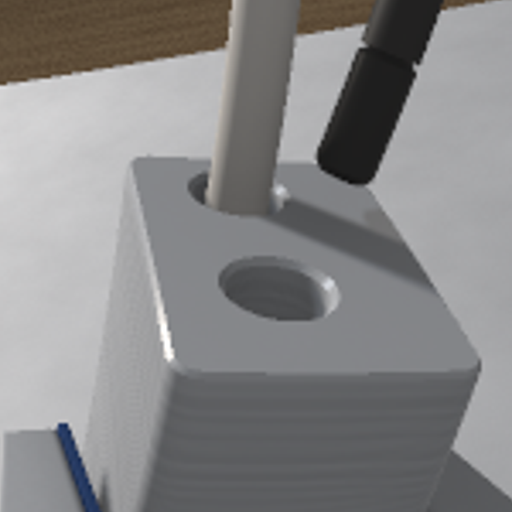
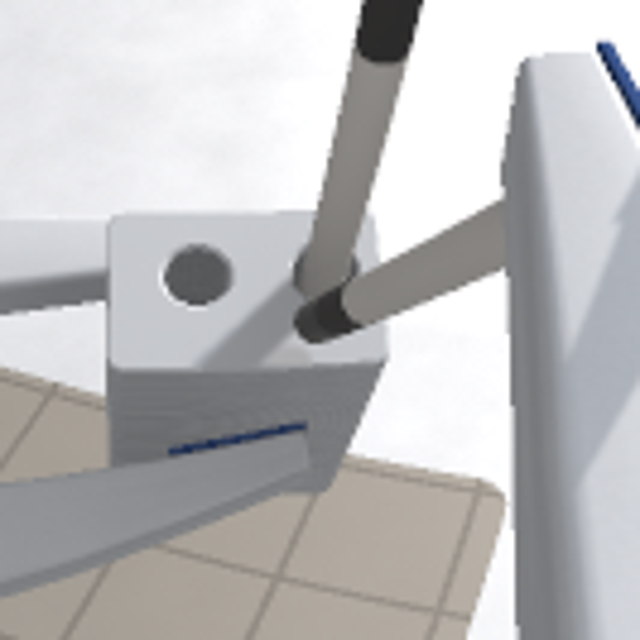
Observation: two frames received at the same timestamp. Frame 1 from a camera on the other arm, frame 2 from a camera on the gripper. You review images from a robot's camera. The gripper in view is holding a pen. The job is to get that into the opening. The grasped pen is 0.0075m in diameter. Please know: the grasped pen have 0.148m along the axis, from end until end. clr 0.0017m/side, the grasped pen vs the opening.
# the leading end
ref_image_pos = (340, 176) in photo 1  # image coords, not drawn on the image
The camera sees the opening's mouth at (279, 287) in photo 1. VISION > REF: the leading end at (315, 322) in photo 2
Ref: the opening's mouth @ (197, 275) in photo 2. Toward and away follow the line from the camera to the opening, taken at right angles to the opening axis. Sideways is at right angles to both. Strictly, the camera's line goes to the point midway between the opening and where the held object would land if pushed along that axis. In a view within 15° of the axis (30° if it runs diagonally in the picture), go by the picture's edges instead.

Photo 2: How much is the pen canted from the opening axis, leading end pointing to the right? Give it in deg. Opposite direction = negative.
-11
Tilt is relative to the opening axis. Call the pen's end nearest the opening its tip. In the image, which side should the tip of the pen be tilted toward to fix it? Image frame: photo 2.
Right
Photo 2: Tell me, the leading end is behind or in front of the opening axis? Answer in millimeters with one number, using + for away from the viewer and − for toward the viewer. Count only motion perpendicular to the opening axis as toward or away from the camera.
-7.1
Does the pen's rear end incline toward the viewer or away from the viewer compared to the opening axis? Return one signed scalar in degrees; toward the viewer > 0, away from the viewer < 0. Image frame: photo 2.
15
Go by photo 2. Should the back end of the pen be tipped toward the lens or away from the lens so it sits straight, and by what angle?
Away from the lens, 15°
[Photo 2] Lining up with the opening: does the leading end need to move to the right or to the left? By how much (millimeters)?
left, 20.3 mm
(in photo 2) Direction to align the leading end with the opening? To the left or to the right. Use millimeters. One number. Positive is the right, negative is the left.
-20.3
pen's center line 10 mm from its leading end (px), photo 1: (374, 93)
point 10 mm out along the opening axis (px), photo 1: (298, 193)
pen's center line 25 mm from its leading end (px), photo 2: (361, 302)
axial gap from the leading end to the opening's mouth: 3.6 mm
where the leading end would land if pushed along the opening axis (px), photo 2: (313, 331)
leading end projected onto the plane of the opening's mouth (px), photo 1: (334, 205)
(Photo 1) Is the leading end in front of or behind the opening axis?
behind
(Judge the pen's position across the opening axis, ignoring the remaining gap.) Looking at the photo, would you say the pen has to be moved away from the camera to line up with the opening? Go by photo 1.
No
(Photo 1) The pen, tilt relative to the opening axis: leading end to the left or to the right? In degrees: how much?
left, 13°
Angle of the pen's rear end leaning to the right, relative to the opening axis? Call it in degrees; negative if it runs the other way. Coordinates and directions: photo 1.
13
